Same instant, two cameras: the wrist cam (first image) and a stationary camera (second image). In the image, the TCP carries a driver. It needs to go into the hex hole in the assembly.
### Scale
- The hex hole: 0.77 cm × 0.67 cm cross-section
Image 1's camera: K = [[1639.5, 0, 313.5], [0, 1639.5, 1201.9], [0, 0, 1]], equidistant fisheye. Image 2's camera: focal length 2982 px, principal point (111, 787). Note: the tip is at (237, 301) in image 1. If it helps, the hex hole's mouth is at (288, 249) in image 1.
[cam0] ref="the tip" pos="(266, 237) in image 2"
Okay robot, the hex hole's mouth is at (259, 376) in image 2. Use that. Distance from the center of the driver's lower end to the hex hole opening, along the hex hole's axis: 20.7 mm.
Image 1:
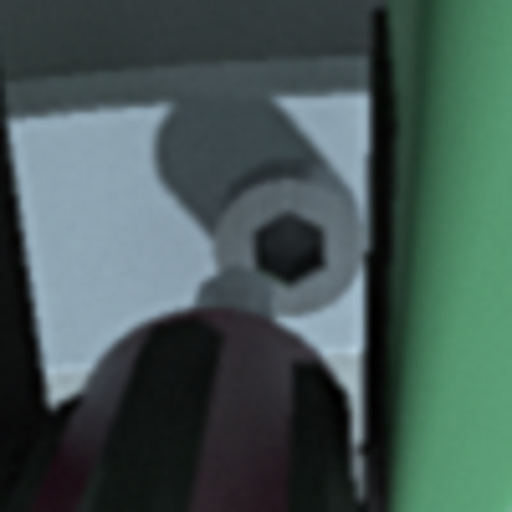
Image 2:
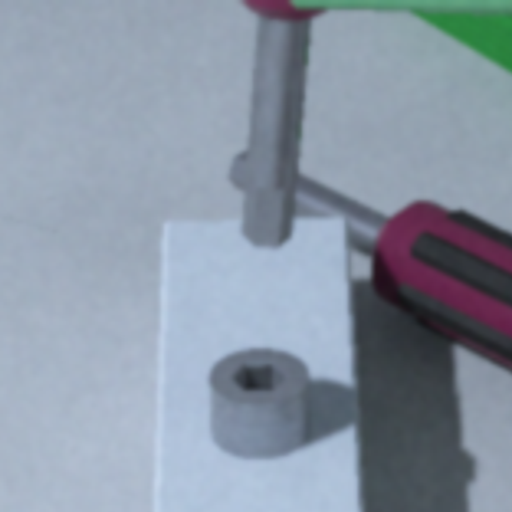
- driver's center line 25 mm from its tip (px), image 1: (223, 377)
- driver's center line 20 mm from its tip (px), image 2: (276, 112)
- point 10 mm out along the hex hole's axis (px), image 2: (258, 317)
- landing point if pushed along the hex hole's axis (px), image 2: (268, 360)
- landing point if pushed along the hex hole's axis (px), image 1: (246, 238)
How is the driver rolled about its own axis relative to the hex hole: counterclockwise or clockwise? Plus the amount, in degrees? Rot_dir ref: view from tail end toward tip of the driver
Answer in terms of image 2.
3° clockwise
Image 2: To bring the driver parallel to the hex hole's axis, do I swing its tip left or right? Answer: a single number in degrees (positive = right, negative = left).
+5
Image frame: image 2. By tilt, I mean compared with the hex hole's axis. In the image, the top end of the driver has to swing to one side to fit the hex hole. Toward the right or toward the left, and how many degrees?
Toward the left, 5°
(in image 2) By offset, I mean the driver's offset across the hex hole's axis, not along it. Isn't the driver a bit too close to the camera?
No
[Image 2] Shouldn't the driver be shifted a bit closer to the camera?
Yes
